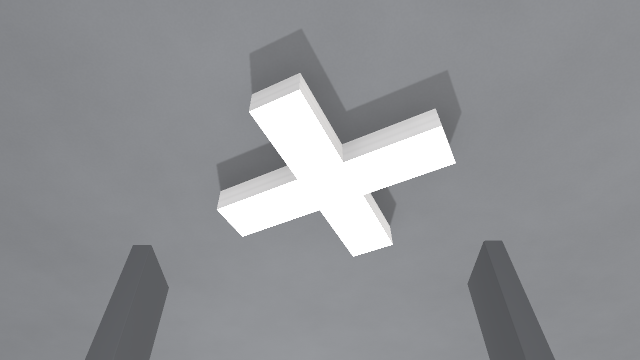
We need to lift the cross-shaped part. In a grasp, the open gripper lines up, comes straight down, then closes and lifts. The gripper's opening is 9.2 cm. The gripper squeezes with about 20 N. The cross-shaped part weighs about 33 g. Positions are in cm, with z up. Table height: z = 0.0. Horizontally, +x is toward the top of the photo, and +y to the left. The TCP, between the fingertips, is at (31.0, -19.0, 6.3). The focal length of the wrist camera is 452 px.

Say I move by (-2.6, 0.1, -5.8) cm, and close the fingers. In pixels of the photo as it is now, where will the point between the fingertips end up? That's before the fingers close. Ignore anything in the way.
(314, 190)

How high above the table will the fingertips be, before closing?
0.5 cm

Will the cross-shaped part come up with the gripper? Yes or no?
Yes
